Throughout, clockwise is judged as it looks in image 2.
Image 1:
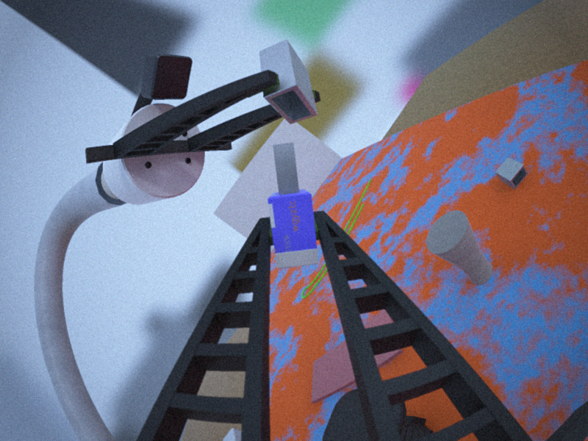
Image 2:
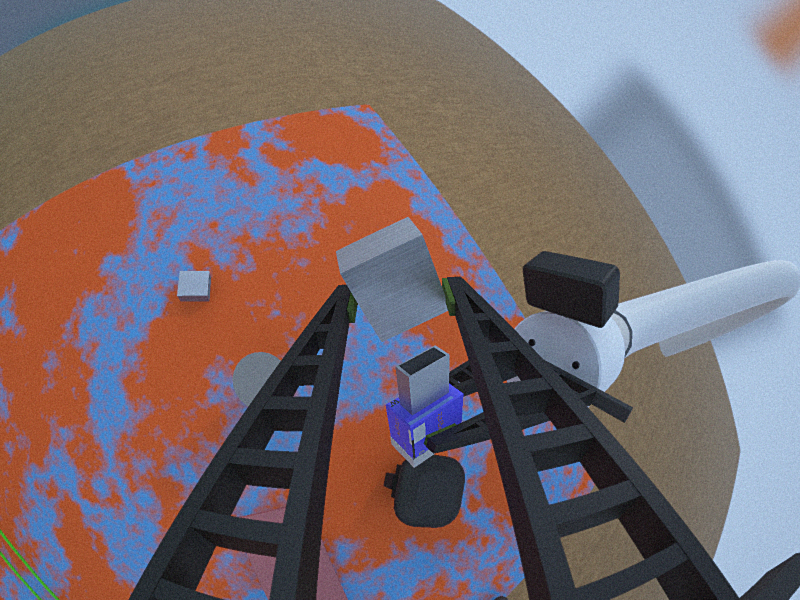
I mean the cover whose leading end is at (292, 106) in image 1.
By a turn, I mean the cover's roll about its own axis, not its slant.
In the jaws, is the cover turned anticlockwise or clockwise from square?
Anticlockwise
